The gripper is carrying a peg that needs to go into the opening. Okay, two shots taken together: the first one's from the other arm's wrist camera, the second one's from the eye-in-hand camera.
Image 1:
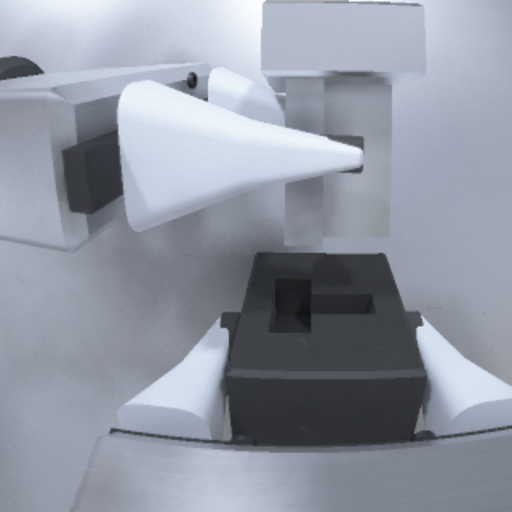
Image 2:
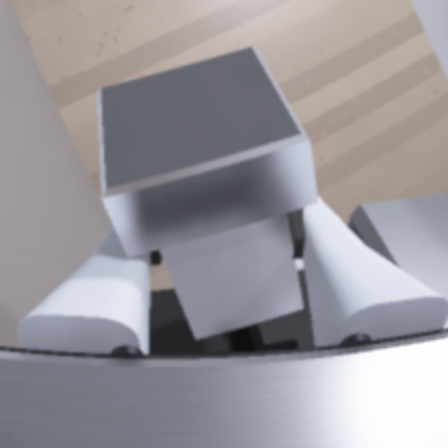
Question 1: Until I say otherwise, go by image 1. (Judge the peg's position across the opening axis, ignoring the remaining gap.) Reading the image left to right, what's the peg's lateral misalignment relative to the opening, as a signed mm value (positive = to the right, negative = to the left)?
+2.7 mm

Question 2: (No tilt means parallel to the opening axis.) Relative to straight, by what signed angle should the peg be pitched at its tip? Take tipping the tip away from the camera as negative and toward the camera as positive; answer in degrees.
-12.0°

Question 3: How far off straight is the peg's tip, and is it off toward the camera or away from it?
12.0°, toward the camera

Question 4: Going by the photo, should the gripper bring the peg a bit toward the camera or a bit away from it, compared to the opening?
A bit toward the camera, 1.6 mm.
